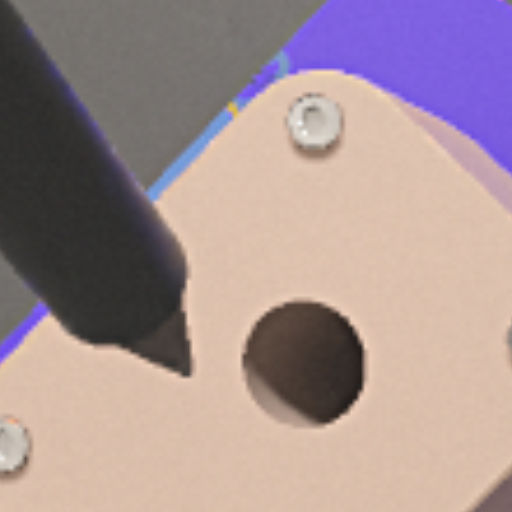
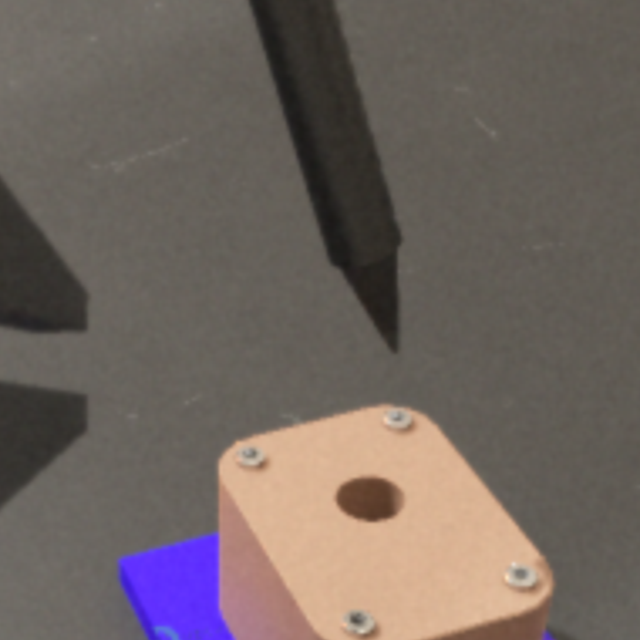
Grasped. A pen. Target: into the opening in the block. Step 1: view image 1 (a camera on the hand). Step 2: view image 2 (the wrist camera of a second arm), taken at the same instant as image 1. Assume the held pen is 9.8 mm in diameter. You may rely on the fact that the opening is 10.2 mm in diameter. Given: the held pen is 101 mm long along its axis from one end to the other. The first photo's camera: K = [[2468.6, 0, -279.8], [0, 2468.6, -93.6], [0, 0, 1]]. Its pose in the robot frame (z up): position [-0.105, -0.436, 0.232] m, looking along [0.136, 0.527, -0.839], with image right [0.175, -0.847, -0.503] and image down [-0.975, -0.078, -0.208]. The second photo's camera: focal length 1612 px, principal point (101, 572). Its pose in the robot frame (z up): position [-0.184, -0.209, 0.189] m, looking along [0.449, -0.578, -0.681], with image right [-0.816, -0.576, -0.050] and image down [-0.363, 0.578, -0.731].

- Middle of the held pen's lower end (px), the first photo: (187, 370)
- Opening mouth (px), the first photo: (303, 363)
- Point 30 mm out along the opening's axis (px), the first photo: (173, 341)
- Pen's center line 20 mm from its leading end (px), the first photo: (94, 249)
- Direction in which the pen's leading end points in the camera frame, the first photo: [0.44, 0.53, 0.72]
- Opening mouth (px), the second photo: (370, 498)
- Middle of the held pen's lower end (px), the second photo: (395, 352)
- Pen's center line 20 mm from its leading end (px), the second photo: (356, 217)
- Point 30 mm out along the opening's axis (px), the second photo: (384, 327)
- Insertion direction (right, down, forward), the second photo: [0.05, 0.73, 0.68]
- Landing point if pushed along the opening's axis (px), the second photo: (381, 502)
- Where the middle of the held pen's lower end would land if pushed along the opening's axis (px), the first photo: (301, 387)
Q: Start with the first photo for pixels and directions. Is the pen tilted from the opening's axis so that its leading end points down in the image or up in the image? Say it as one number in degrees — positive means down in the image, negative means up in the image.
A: 20.1
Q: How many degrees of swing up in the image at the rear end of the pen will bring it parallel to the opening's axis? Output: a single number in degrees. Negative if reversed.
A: -20.1
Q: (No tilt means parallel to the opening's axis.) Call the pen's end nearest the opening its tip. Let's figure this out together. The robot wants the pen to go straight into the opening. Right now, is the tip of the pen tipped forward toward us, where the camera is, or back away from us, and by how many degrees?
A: Forward toward us, 1.5 degrees.
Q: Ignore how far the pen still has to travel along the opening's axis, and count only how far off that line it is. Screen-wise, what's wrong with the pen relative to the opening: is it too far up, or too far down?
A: It's too far down on the screen.
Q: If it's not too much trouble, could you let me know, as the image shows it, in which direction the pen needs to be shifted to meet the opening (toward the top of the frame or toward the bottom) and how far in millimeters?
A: Toward the top of the frame, 1.9 mm
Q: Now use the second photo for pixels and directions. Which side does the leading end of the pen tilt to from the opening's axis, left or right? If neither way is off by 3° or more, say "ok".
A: Right
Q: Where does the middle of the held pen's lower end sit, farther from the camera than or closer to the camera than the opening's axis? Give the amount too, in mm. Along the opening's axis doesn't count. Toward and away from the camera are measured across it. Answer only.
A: 0.7 mm closer
